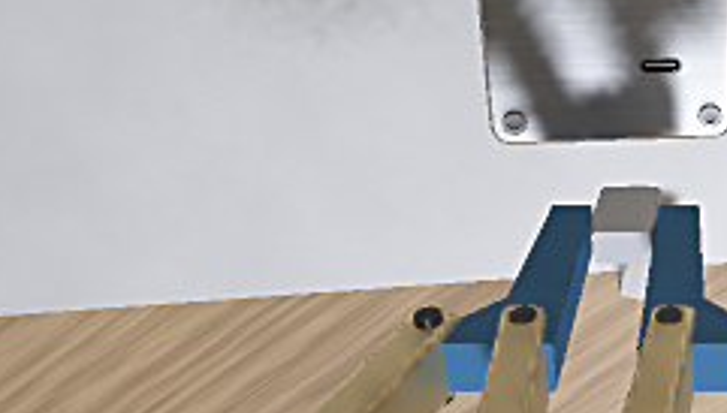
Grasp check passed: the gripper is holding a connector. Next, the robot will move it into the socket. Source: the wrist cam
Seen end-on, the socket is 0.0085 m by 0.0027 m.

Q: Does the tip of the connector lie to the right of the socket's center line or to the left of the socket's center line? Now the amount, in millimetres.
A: Left, 8 mm
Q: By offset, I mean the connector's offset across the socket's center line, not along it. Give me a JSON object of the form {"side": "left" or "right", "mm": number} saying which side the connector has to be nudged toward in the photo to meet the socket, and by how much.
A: {"side": "right", "mm": 8}
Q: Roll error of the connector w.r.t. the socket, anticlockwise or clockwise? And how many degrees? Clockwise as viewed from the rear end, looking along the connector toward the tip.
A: 0.0°
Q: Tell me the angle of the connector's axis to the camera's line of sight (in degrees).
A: 22.9°
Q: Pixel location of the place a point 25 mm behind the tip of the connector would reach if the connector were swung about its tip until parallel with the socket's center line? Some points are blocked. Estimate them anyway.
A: (636, 237)
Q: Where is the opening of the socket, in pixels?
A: (661, 65)
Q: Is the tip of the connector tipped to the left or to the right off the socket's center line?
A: Right
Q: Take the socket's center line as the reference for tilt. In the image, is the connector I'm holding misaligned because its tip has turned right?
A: Yes
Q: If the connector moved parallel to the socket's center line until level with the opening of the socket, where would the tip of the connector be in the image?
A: (634, 186)
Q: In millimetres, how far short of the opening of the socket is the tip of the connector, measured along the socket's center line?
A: Hard to tell when looking along the axis: about 0 to 10 mm. A side view would settle it.
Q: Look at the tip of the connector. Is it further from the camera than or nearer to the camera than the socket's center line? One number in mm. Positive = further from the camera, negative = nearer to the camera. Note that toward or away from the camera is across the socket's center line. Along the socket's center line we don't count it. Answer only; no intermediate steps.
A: 27
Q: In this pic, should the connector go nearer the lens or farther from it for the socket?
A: Nearer
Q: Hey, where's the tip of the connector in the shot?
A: (635, 190)
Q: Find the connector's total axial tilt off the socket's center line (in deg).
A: 5.8°
